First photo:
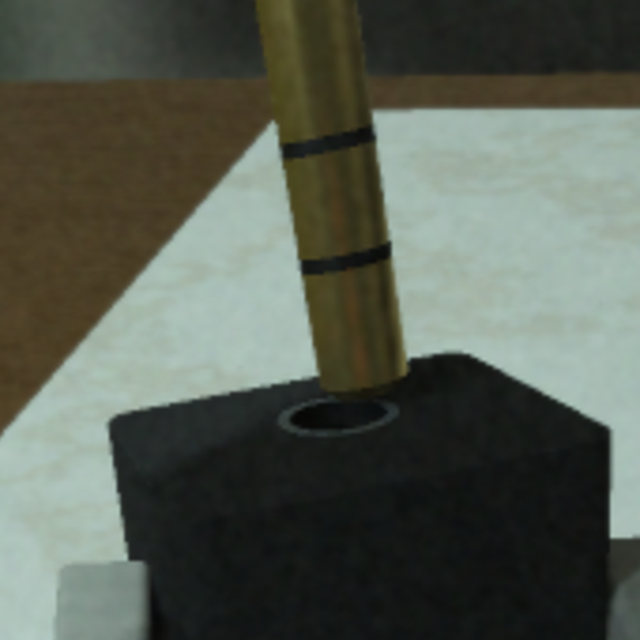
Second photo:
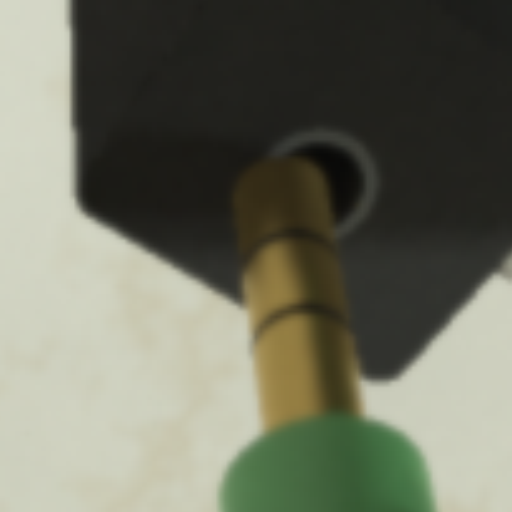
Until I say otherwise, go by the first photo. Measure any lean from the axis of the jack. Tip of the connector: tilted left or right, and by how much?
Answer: Right by 5°
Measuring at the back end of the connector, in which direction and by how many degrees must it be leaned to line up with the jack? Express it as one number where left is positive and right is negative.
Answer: -5°
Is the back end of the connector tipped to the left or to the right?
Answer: left
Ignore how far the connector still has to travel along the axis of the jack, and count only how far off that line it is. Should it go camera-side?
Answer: Yes.
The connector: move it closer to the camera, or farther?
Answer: Closer
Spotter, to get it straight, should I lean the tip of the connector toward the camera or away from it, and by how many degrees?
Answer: Away from the camera, 4°
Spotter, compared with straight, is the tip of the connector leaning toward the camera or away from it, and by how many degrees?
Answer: Toward the camera, 4°
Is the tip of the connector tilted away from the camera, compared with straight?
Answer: No
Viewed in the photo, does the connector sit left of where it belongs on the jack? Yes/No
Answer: No
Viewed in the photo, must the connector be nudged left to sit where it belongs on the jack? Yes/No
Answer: Yes
